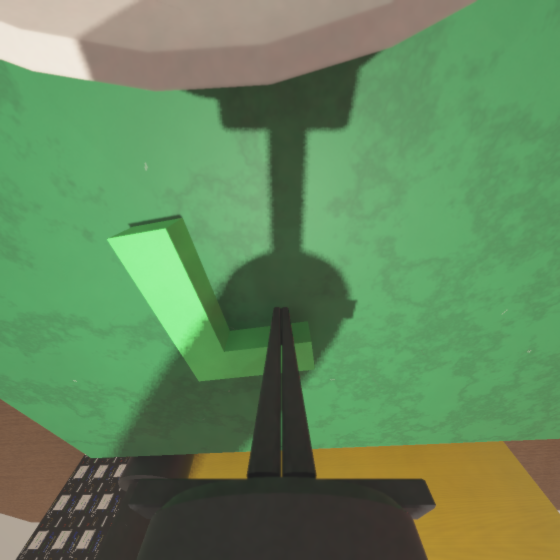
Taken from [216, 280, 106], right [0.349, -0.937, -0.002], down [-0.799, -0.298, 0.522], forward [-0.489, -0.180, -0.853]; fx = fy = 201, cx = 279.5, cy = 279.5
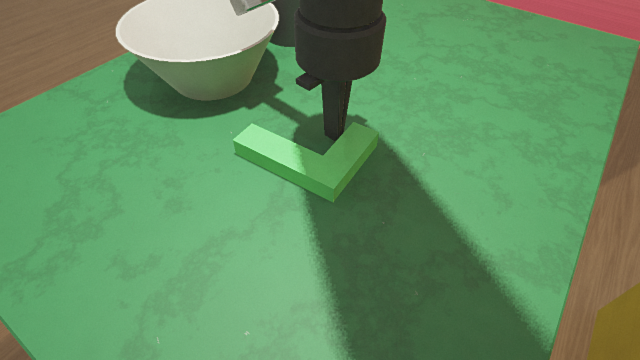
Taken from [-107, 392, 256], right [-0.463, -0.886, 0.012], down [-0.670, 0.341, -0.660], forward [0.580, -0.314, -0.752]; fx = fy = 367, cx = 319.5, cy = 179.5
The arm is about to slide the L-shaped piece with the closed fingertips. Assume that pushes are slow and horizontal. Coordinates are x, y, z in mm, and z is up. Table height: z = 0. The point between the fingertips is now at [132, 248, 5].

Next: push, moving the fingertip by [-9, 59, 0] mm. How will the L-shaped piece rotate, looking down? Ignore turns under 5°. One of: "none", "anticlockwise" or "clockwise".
anticlockwise
